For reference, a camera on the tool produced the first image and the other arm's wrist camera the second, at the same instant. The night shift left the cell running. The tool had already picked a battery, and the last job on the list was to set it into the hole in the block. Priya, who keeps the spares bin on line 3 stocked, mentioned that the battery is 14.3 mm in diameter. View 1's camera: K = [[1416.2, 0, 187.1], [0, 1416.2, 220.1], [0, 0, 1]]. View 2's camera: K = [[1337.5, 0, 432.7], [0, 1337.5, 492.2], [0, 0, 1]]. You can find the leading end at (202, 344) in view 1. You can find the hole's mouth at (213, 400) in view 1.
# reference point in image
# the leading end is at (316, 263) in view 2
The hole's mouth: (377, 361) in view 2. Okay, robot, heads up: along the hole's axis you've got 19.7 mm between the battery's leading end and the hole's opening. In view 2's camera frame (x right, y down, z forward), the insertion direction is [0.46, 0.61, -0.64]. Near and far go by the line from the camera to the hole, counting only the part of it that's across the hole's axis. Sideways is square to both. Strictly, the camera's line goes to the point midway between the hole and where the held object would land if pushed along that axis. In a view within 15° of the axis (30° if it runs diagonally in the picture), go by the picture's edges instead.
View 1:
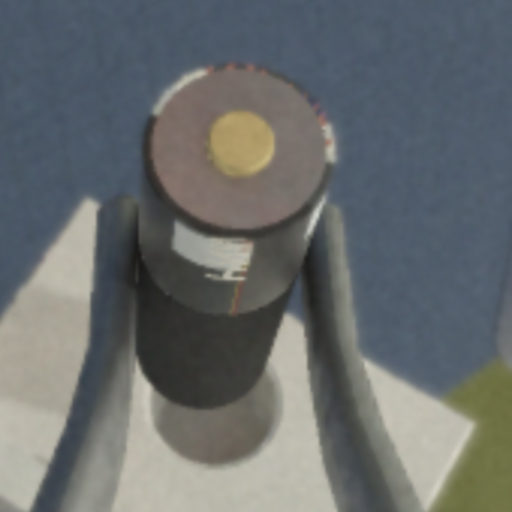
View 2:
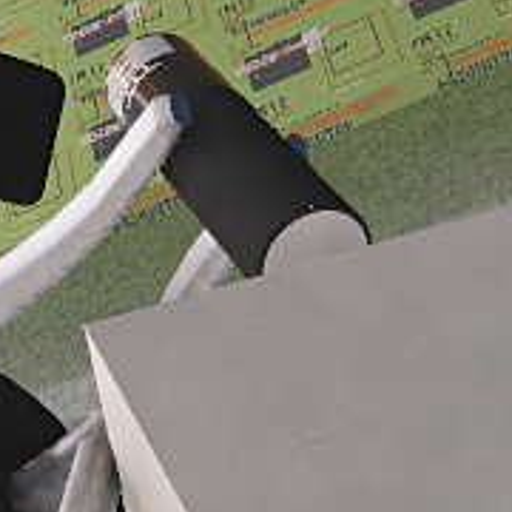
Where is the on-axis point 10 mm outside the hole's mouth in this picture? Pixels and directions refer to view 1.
(216, 375)
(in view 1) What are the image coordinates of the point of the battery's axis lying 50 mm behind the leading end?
(239, 147)
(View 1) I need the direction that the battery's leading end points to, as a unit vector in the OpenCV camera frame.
[-0.04, 0.37, 0.93]
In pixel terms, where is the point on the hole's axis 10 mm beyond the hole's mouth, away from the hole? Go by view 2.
(336, 309)
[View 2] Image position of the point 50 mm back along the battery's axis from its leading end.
(156, 83)
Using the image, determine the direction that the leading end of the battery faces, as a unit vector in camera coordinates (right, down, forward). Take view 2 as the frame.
[0.49, 0.60, -0.64]
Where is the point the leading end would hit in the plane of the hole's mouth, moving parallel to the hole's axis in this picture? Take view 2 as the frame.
(394, 360)
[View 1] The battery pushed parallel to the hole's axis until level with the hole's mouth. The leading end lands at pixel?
(197, 396)
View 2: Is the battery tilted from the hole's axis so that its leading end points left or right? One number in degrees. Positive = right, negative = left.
2
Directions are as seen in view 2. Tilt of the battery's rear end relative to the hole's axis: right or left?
Left
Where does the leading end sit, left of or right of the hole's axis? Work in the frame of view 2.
Right
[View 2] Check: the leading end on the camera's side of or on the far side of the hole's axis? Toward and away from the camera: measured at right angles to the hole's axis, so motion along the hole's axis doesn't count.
Far side
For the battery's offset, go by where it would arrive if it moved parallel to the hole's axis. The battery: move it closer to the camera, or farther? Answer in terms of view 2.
Closer
